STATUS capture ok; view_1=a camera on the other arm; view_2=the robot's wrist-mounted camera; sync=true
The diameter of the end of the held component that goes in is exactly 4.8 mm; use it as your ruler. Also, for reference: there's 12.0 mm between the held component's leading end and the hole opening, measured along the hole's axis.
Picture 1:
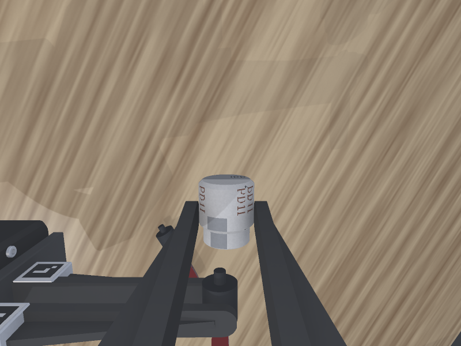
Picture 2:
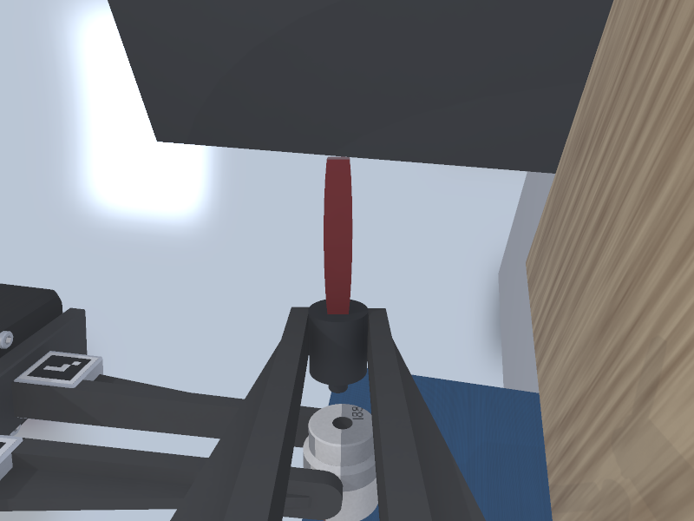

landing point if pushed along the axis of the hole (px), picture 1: [219, 241]
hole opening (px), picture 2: [342, 422]
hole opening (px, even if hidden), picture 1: [226, 240]
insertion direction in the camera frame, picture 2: [-0.01, 0.95, 0.30]
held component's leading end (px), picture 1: [219, 270]
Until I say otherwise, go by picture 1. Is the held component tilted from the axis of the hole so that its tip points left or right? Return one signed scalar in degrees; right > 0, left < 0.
0
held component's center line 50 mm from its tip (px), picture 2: [338, 185]
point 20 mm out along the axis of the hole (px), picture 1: [226, 287]
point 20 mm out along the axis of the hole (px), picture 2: [343, 353]
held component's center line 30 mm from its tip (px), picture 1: [220, 338]
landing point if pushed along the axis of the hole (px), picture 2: [337, 429]
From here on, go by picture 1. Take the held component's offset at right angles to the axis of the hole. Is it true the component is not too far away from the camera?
Yes
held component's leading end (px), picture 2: [338, 388]
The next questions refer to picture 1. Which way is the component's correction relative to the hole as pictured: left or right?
Right
